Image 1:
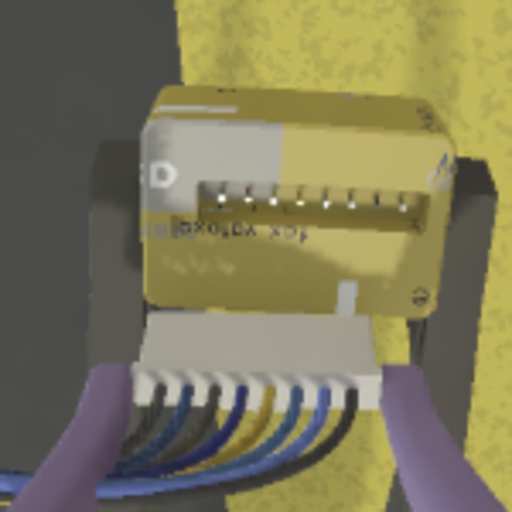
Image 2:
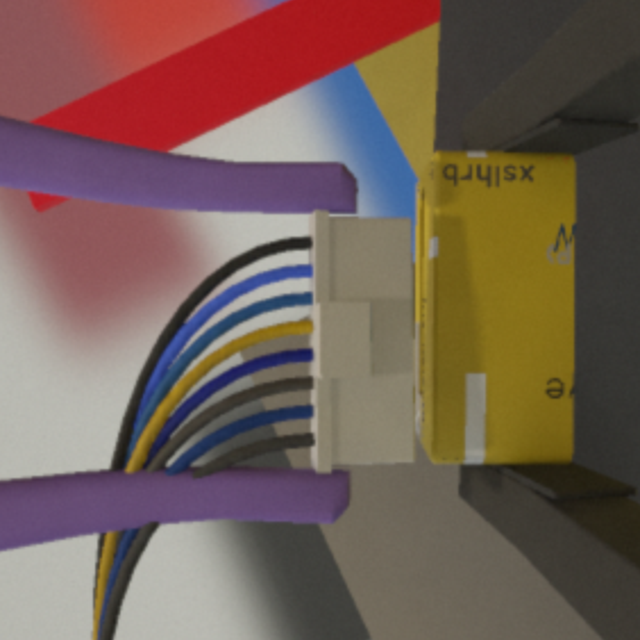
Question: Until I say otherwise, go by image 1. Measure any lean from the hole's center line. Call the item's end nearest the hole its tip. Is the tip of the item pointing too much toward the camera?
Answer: Yes
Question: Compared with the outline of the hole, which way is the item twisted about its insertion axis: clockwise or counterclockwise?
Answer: It's twisted counterclockwise.
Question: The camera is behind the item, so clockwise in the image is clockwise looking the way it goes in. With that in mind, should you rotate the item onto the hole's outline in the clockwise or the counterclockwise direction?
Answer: Rotate it in the clockwise direction.
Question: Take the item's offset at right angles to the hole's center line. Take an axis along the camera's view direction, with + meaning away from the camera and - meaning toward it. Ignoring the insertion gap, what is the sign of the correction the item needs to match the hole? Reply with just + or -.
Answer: -
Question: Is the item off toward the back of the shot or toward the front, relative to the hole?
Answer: Toward the back
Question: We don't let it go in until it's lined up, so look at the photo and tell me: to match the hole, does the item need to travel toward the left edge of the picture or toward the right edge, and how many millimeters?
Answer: Toward the right edge, 9 mm
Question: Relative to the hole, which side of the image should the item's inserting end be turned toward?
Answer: Left
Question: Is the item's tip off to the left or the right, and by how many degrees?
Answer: The right, 1.8°
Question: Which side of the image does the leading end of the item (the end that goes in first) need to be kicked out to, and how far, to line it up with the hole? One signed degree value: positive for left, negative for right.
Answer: 1.8°
